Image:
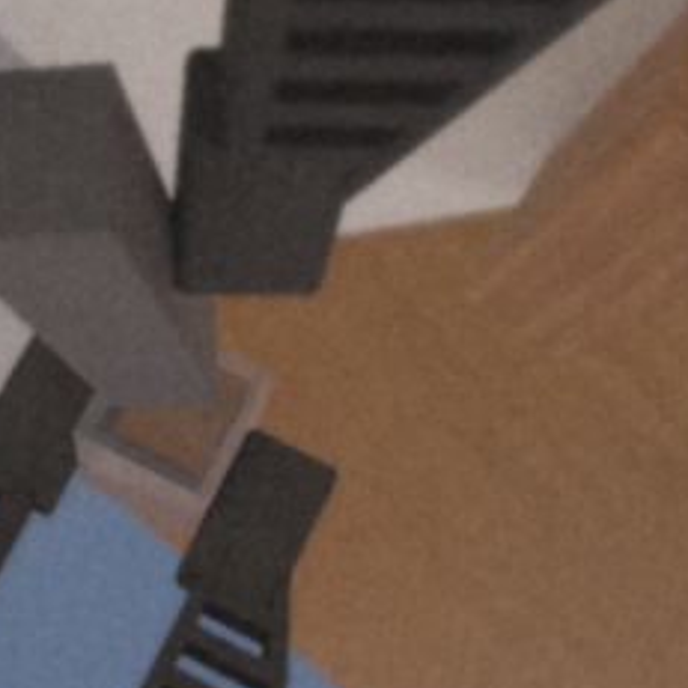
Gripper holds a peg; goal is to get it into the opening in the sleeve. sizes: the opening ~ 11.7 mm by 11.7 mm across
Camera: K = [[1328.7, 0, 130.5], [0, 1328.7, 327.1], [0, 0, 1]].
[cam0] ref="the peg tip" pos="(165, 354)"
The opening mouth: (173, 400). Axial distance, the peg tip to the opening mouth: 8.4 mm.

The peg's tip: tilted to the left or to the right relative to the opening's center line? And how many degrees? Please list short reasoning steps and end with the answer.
Tip at (165, 354)
50 mm back along its center line: (52, 191)
If it were straight, that would be at (181, 102)
The difference has a component of 120.4 px to the left
At about 15.82 px/mm, that's 120.4 / 15.82 = 7.6 mm
Its tail end leans asin(7.6 / 50) = 9° that way, so its tip points to the right
=> Right, 9 deg

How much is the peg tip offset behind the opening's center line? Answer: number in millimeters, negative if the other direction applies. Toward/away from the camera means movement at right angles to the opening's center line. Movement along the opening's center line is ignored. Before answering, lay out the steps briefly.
Tip at (165, 354), opening at (173, 400)
Gap along the axis ≈ 8.4 mm
Pushed straight in, it lands at (163, 380)
Its miss has a component of 19.6 px away from the viewer
Scale that way ≈ 9.15 px/mm
Offset = 19.6 / 9.15 = 2.1 mm
=> 2.1

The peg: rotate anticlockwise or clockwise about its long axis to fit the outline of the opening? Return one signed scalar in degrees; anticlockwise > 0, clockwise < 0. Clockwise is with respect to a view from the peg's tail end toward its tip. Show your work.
Across its tip, its midline runs from (113, 356) to (217, 352)
Matched to the opening, that would run from (119, 333) to (211, 376)
So it's rolled about 28° anticlockwise
=> -28

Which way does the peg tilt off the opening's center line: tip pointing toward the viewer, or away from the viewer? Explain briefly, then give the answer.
Tip at (165, 354)
50 mm back along its center line: (52, 191)
If it were straight, that would be at (181, 102)
The difference has a component of 90.8 px toward the viewer
At about 14.19 px/mm, that's 90.8 / 14.19 = 6.4 mm
Its tail end leans asin(6.4 / 50) = 7° that way, so its tip points away from the viewer
=> Away

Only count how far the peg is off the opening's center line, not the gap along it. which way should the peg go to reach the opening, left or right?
right

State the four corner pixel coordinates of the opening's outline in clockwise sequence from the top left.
(150, 329), (249, 378), (198, 475), (97, 423)

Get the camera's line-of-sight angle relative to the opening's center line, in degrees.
17 deg

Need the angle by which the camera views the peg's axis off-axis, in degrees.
14 deg
